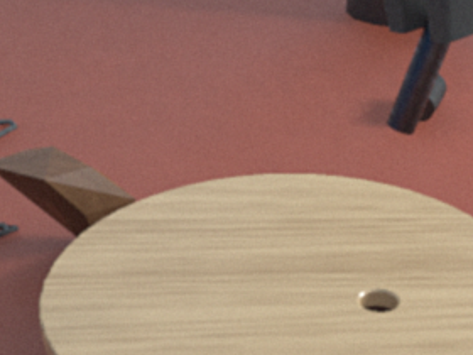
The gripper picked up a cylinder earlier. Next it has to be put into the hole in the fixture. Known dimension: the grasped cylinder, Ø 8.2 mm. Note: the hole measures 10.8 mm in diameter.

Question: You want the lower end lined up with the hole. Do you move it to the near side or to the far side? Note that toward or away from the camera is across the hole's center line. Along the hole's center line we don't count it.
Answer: near side
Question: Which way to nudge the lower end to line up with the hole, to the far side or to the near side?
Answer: near side
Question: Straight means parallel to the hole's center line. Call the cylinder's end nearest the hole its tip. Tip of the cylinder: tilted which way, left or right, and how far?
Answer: 16° to the left
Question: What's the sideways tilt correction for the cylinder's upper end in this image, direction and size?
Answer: Left, 16°
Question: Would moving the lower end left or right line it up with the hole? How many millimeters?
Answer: left, 2 mm
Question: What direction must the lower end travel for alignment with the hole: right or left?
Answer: left
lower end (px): (400, 127)
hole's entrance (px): (379, 300)
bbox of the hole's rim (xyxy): [359, 289, 398, 311]
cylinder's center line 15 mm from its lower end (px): (420, 78)
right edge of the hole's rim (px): (398, 301)
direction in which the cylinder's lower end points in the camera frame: [-0.37, 0.86, 0.35]
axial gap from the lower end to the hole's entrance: 45 mm
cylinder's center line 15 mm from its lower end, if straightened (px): (404, 75)
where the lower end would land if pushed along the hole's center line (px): (388, 270)
